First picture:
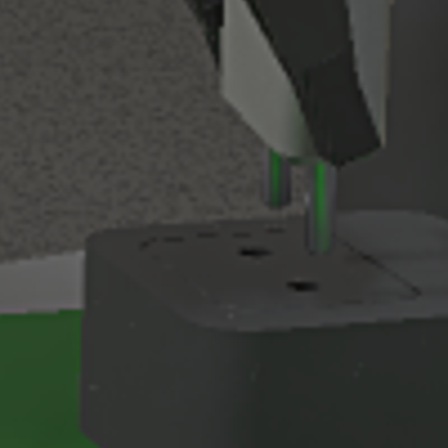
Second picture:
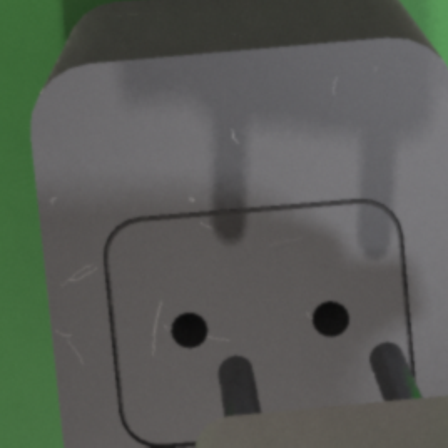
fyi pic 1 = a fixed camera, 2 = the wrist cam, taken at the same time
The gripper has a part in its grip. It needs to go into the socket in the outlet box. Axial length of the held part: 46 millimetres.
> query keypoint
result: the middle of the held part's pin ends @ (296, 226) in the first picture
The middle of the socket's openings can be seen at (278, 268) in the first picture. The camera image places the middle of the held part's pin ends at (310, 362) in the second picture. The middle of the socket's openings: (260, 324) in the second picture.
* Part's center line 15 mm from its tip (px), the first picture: (300, 132)
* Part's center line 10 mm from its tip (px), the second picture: (328, 424)
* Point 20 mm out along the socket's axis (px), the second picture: (268, 436)
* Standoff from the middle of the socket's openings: 8.2 mm
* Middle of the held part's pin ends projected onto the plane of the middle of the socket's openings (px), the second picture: (304, 321)
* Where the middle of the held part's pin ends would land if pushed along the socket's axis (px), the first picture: (294, 279)
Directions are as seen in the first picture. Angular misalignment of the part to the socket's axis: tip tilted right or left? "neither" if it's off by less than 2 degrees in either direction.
neither
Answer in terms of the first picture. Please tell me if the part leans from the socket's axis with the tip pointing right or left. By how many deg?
Right, 1 degree
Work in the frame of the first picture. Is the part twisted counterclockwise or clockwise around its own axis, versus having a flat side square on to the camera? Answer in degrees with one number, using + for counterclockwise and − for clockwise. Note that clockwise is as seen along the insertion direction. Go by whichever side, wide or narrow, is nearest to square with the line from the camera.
20
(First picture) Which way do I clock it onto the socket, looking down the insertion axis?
Counterclockwise
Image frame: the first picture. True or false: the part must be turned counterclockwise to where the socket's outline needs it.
True
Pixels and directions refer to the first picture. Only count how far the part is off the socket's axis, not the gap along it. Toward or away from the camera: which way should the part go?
Away from the camera
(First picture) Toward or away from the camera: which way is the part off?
Toward the camera
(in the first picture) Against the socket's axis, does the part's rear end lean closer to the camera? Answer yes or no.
Yes
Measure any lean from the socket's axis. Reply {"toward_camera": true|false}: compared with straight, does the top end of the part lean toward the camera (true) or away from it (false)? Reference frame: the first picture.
{"toward_camera": true}
